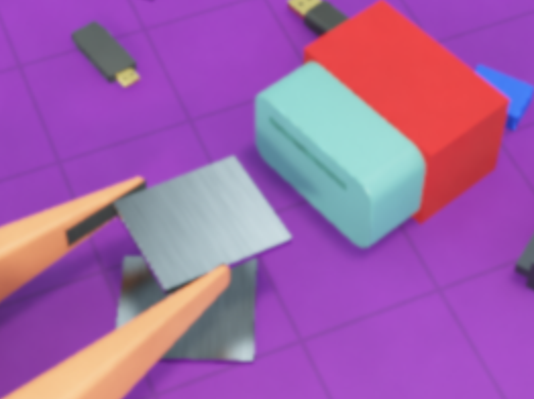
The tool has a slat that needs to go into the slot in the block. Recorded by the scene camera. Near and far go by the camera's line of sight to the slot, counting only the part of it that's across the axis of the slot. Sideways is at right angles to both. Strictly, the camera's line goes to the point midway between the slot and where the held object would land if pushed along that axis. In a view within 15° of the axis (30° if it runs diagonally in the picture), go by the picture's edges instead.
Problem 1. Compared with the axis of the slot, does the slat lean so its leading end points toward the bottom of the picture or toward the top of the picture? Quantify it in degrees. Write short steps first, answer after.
Leading end at (262,198)
50 mm back along its center line: (141,246)
If it were straight, that would be at (155,271)
The difference has a component of 28.7 px toward the top of the picture
At about 2.79 px/mm, that's 28.7 / 2.79 = 10.3 mm
Its back end leans asin(10.3 / 50) = 12° that way, so its leading end points toward the bottom of the picture
Answer: 12° down

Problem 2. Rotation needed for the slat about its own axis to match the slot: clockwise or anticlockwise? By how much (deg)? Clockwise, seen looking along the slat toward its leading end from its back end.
1° clockwise

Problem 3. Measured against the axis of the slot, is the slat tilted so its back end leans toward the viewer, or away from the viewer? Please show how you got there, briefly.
If it were straight, the slat would be seen about 67° from end-on
It's seen about 69° from end-on
Its back end leans 69 - 67 = 2° away from the viewer, so its leading end points toward the viewer
Answer: away

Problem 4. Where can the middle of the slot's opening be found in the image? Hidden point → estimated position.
(306,152)

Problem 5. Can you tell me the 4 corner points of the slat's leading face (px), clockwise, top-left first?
(234,155), (292,237), (291,243), (233,161)

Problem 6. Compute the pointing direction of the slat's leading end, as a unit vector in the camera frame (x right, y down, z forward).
[0.87, -0.30, 0.39]

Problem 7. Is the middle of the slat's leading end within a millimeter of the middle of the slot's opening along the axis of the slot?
no

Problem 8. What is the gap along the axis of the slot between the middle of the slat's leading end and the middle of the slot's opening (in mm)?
27.4

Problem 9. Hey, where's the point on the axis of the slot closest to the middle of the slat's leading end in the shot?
(252,189)

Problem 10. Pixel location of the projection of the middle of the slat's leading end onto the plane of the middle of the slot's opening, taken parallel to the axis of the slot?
(316,161)

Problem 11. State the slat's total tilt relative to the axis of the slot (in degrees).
12
